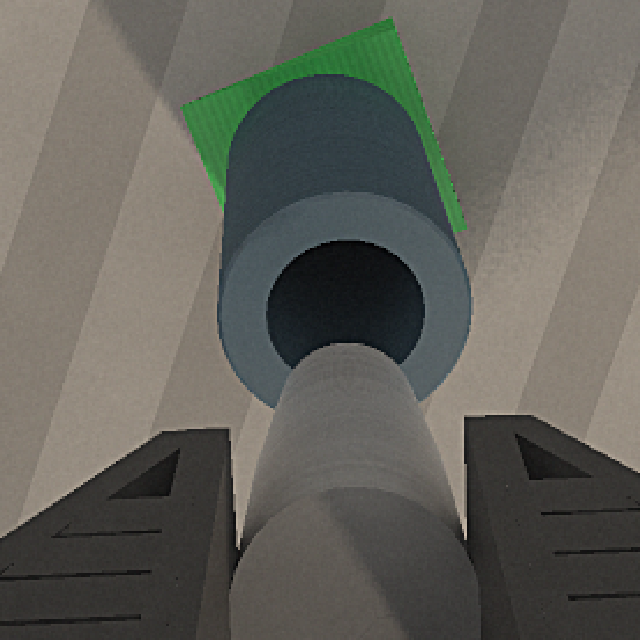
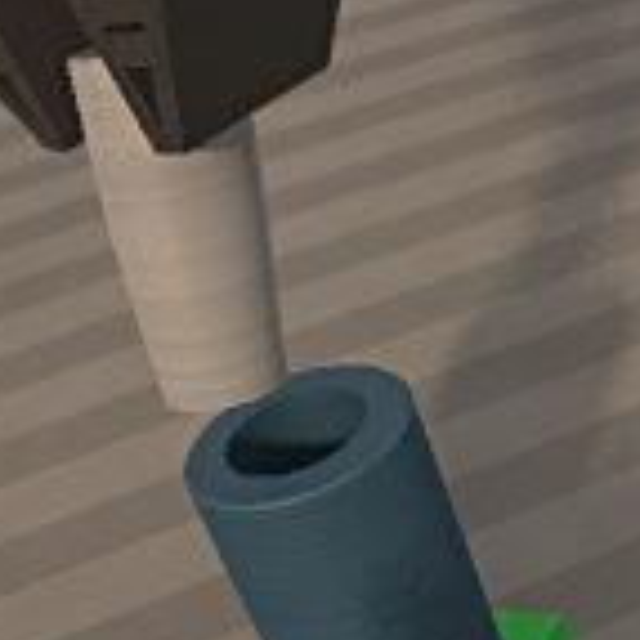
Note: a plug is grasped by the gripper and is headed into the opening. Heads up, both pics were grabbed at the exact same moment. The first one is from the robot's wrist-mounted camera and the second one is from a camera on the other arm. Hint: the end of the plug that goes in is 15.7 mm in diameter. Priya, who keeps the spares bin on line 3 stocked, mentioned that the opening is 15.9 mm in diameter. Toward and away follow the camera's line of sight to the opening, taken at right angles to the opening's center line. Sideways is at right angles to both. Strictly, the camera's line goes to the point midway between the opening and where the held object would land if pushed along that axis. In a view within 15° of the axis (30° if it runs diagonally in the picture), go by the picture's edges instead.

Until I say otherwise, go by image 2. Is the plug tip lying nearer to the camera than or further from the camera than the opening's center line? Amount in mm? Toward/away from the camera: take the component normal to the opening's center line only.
1.9 mm nearer

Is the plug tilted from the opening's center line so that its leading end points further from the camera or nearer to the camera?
nearer

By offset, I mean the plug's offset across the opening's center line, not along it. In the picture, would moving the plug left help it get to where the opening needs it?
No

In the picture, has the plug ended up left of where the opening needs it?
Yes

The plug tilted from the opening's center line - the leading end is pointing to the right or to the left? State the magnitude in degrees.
9 deg left

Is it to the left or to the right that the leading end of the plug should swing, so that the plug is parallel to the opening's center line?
right
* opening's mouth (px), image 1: (345, 314)
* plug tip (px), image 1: (347, 411)
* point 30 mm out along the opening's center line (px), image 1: (371, 510)
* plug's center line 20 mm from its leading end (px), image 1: (351, 507)
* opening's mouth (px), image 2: (295, 431)
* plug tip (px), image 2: (226, 386)
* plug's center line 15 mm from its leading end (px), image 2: (194, 243)
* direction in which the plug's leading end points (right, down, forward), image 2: [0.13, 0.91, 0.39]
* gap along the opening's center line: 8.8 mm
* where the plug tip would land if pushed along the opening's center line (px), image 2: (257, 457)
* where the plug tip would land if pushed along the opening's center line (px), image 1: (341, 360)

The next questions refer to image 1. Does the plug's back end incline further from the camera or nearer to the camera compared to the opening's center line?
nearer

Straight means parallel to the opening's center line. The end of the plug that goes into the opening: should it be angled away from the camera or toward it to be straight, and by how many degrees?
Toward the camera, 12°
